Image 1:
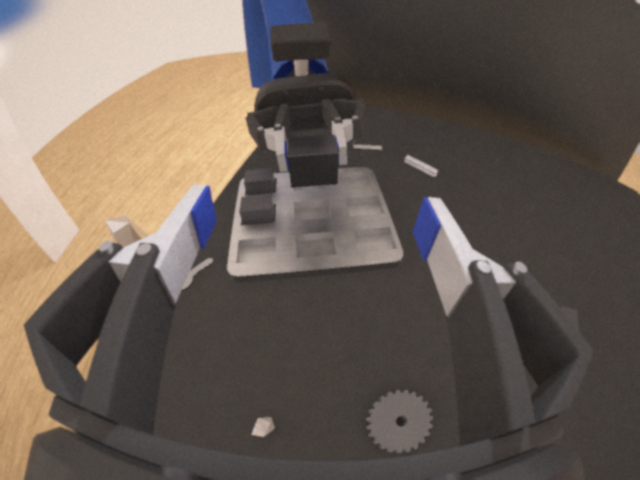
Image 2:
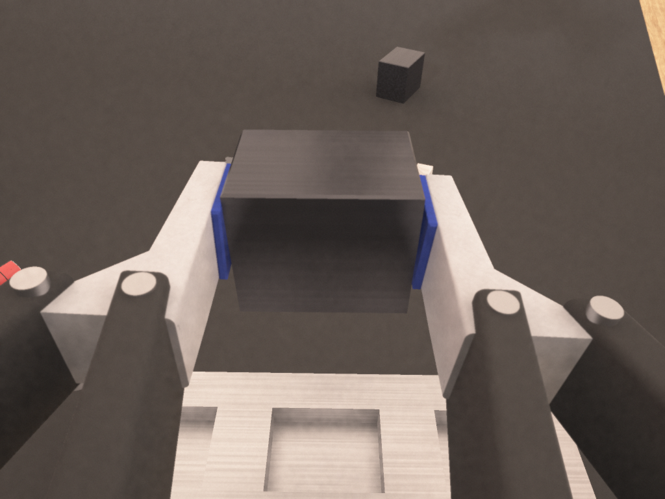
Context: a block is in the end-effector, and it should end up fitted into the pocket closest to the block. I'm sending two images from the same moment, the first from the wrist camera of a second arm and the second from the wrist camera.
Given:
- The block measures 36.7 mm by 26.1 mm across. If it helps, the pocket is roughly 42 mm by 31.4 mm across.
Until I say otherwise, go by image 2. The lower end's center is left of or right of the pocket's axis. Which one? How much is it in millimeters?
Left, 0.1 mm
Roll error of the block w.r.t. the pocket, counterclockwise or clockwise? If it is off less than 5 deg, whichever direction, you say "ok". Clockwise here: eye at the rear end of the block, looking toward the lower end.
ok
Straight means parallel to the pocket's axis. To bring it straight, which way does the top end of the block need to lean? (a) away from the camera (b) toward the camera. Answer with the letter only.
b
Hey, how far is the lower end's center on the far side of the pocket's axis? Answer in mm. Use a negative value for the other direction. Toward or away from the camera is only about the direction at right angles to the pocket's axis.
1.8
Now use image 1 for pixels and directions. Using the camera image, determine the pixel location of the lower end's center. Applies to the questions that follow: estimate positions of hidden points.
(313, 176)
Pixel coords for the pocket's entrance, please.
(315, 244)
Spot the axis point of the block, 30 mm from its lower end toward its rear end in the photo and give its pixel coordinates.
(311, 145)
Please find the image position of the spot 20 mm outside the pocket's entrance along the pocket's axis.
(315, 231)
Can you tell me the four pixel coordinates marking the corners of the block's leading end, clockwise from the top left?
(290, 168), (332, 165), (337, 184), (291, 188)
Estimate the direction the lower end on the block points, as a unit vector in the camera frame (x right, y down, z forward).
[0.01, 0.61, 0.80]
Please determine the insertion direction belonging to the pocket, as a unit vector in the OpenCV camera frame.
[0.02, 0.64, 0.77]
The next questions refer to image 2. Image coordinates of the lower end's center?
(324, 273)
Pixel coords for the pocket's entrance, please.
(325, 447)
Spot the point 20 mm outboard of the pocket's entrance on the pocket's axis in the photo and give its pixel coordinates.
(325, 421)
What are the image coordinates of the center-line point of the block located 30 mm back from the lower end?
(324, 163)
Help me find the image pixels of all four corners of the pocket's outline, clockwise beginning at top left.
(272, 407), (379, 409), (385, 493), (263, 491)
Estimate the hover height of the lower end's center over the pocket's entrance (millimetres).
89.9 mm
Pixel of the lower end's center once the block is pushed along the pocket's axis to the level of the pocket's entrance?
(324, 442)
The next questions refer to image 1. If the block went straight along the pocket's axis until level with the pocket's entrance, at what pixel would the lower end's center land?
(316, 245)
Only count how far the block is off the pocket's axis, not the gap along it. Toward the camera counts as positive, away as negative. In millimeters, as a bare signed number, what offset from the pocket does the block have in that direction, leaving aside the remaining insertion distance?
1.8
